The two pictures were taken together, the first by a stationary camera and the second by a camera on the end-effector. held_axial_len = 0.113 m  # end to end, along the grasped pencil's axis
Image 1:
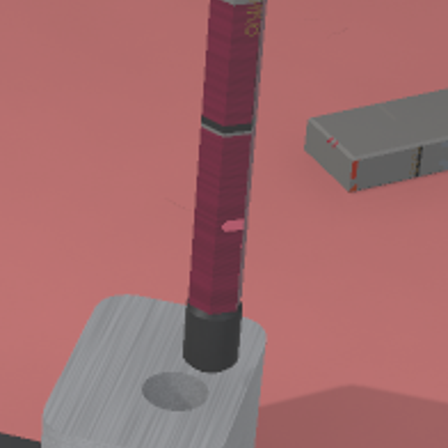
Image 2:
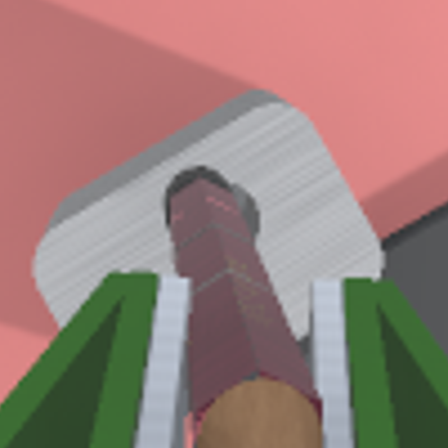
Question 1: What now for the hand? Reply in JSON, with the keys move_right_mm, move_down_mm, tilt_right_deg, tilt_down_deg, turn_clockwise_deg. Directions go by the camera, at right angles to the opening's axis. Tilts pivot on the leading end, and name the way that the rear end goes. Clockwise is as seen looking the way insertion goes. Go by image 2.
{"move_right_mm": 3.1, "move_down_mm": 3.8, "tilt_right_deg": 0, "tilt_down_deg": -1, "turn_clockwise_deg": 0}
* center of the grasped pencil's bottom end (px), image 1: (210, 360)
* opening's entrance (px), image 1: (175, 391)
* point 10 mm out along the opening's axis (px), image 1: (180, 338)
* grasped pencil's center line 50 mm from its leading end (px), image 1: (232, 73)
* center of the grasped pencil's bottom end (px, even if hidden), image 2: (198, 200)
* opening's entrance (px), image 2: (220, 222)
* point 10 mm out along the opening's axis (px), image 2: (224, 235)
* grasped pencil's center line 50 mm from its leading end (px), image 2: (220, 287)
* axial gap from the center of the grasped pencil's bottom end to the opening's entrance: 6.4 mm
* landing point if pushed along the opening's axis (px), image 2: (196, 193)
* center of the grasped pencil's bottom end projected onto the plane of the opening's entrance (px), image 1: (206, 394)
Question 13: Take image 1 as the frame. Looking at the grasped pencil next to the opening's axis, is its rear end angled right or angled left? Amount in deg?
left, 1°
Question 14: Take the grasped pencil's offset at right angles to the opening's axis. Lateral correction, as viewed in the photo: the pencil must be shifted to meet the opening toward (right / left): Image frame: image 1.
Left
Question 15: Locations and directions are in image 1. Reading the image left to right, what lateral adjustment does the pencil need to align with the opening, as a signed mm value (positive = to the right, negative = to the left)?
-4.9 mm
